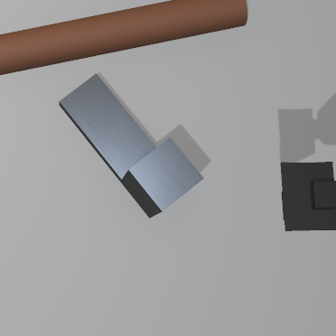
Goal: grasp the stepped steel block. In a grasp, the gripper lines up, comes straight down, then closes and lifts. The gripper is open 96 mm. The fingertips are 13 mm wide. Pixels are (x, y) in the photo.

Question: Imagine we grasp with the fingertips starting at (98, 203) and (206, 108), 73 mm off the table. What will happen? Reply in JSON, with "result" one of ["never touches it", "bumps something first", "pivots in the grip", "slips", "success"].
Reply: {"result": "never touches it"}
